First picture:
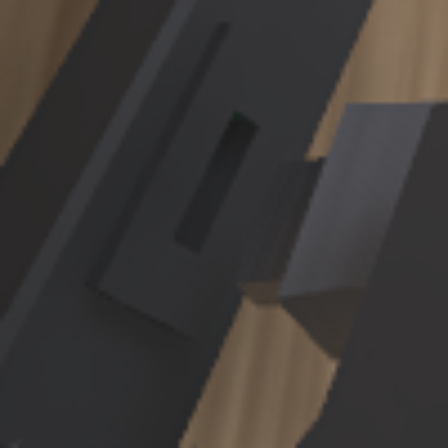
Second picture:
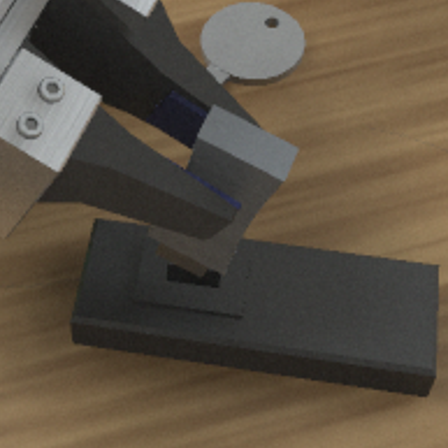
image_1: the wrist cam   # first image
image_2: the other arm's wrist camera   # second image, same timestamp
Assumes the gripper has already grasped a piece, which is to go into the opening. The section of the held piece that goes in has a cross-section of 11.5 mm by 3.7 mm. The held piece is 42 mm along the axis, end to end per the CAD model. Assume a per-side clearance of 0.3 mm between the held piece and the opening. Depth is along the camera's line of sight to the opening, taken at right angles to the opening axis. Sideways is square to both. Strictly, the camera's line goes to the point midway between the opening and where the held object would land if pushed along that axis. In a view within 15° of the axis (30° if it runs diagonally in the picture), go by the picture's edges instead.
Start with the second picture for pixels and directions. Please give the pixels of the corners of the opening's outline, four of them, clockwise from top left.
(167, 263), (221, 271), (218, 288), (164, 280)

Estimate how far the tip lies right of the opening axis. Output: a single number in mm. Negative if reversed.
-3

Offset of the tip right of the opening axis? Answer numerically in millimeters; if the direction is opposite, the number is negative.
-3

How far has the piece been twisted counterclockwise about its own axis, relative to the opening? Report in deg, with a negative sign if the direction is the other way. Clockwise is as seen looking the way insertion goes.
-12.8

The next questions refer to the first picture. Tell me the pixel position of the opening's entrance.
(217, 180)

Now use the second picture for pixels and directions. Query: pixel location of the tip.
(180, 260)

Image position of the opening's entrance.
(192, 276)

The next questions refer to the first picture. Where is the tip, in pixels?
(266, 233)

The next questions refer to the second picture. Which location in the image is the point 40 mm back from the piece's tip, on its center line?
(244, 149)

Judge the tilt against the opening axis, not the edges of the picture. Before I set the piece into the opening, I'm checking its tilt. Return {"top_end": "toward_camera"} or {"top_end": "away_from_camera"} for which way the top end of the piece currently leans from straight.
{"top_end": "away_from_camera"}

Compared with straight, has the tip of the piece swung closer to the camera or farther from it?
closer

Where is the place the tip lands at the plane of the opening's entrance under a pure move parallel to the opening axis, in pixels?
(180, 277)

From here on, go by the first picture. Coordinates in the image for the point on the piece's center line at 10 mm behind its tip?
(354, 223)

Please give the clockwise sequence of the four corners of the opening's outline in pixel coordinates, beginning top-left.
(235, 108), (258, 126), (198, 255), (171, 239)

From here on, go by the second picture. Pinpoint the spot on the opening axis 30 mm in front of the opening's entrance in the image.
(196, 199)

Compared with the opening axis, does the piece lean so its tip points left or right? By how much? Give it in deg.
Left, 16.8°

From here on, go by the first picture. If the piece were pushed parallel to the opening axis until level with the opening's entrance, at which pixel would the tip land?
(208, 213)
